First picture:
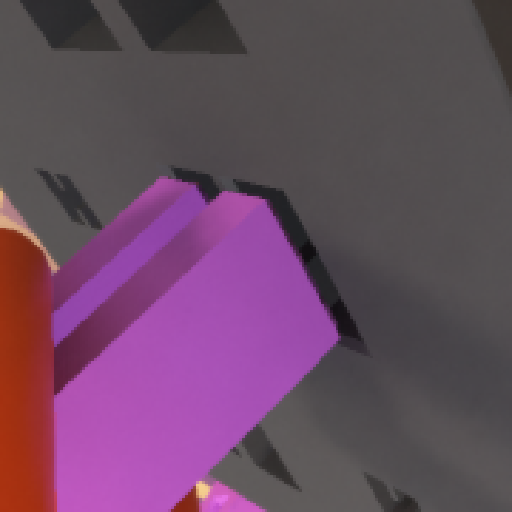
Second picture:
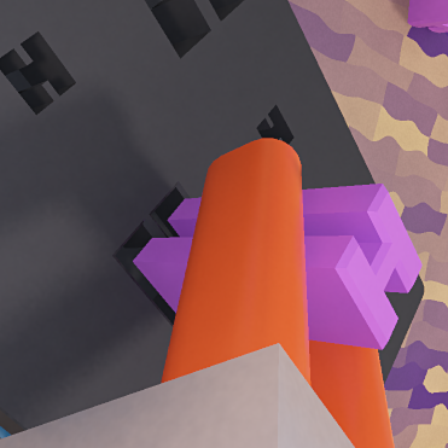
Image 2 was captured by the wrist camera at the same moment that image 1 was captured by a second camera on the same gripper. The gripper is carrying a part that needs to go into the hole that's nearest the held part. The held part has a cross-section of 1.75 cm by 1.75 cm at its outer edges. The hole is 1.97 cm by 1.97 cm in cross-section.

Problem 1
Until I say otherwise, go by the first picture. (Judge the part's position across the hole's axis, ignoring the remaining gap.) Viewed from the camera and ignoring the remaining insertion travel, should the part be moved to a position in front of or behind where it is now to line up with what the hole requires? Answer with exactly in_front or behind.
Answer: behind
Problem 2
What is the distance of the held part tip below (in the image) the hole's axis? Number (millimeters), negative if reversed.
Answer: -1.0
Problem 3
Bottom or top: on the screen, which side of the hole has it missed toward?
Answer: top
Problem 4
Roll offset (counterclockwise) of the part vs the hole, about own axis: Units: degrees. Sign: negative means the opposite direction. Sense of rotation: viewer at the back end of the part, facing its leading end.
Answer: 1
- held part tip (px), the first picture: (255, 249)
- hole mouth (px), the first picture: (262, 256)
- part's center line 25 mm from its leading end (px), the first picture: (77, 418)
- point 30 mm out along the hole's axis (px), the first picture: (49, 463)
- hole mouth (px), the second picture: (177, 255)
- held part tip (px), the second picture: (181, 260)
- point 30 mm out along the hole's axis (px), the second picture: (293, 257)
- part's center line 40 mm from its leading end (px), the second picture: (348, 265)
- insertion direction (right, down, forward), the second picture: [-0.75, 0.02, 0.66]
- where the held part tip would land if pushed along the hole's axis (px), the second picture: (180, 260)
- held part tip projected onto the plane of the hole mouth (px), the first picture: (257, 247)
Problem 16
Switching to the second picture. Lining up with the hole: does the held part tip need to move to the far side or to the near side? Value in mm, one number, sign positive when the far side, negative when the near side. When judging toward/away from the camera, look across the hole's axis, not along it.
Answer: -0.9
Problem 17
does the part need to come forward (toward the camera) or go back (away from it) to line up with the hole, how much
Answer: forward, 0.9 mm
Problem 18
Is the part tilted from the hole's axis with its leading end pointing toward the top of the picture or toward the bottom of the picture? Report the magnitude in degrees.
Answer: 0 degrees
